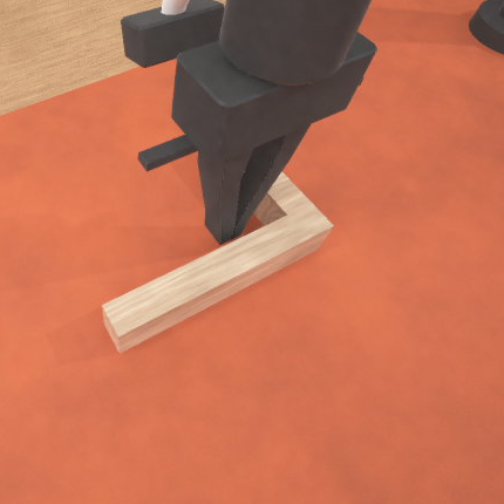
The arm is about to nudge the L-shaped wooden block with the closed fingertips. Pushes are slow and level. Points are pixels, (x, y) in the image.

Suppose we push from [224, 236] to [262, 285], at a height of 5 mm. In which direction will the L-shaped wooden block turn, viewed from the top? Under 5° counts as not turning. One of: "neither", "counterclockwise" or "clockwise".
neither
